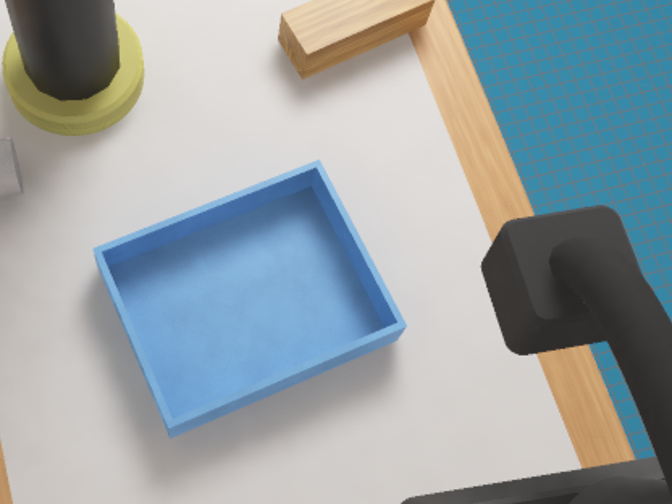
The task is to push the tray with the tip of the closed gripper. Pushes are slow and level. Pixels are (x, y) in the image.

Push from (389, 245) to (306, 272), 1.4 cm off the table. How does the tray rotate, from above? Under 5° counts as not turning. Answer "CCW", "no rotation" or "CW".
no rotation
